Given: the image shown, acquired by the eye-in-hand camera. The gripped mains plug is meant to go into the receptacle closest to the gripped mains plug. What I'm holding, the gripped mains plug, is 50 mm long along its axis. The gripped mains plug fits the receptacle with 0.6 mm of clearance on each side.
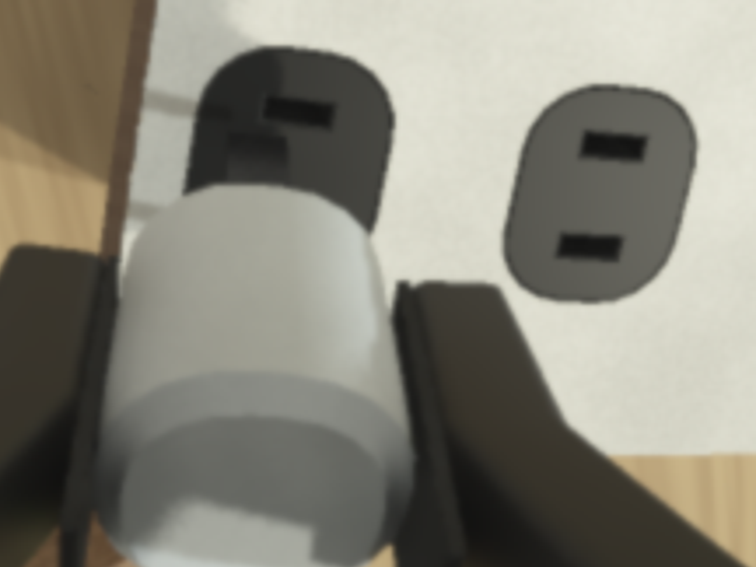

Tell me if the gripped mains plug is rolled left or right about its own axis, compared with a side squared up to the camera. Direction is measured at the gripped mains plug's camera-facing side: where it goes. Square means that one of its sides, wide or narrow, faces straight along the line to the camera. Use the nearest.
Right
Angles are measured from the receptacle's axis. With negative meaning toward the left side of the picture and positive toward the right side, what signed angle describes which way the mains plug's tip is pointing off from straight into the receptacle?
+4.0°
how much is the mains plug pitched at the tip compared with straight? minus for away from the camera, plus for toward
+8.5°
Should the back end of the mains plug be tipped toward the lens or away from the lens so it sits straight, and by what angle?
Toward the lens, 8.5°
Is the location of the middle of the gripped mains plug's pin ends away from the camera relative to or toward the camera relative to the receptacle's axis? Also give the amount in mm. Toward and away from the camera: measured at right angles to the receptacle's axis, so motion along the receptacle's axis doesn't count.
Away, 0.9 mm
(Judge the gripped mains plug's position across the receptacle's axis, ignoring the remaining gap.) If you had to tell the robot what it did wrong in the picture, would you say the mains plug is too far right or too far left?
I'd say it's too far left.
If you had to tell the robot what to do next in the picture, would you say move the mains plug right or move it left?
I'd say move it right.
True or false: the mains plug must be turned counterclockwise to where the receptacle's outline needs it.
False
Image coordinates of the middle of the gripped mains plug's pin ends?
x=250, y=189
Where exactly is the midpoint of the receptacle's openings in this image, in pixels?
x=288, y=166
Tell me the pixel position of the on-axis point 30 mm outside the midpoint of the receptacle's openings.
x=314, y=281
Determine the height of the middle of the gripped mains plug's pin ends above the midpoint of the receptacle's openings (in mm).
2.7 mm
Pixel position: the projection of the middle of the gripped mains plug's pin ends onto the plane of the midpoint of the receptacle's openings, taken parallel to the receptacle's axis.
x=249, y=181
